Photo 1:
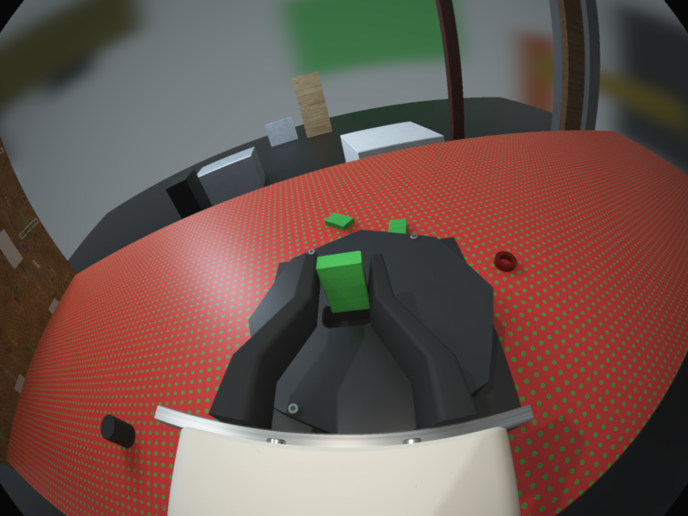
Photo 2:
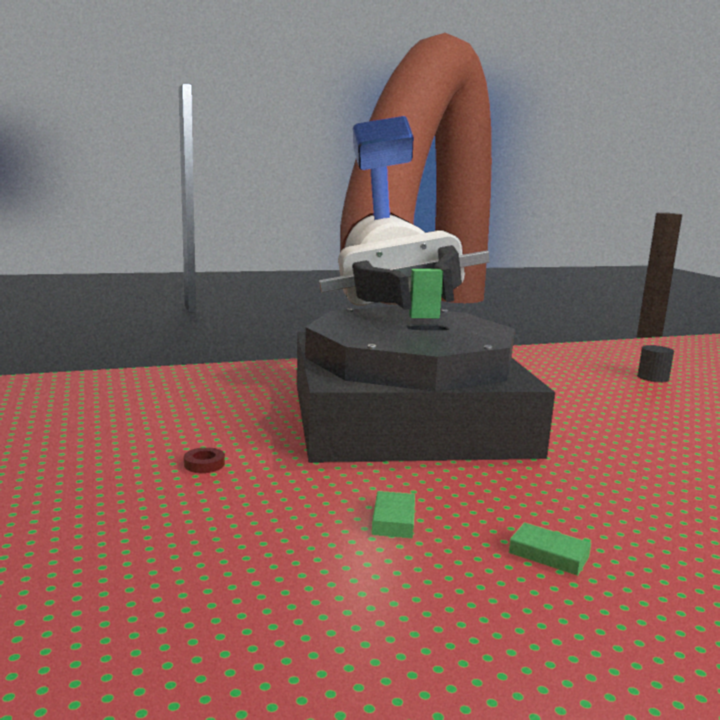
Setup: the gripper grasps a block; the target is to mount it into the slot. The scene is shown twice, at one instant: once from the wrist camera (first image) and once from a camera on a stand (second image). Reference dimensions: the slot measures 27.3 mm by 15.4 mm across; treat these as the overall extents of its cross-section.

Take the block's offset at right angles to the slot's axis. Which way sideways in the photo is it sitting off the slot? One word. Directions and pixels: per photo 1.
right
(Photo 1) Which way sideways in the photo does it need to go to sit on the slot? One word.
left
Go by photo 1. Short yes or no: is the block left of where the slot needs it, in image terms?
No
